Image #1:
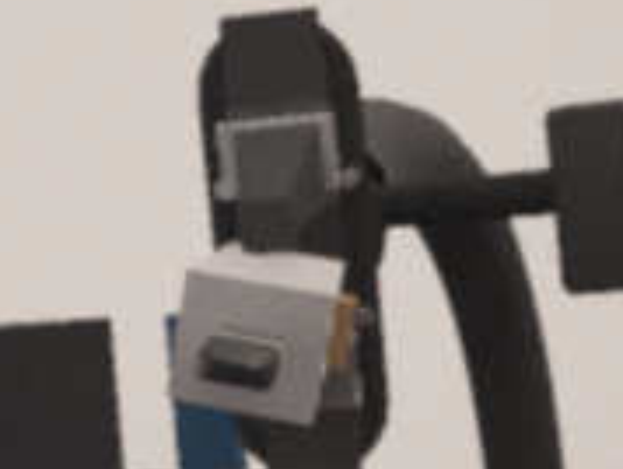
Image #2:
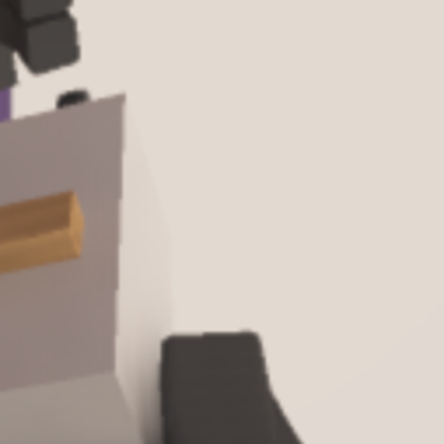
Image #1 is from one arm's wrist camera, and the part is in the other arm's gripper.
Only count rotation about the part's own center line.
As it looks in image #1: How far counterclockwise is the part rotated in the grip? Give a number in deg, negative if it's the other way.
-15
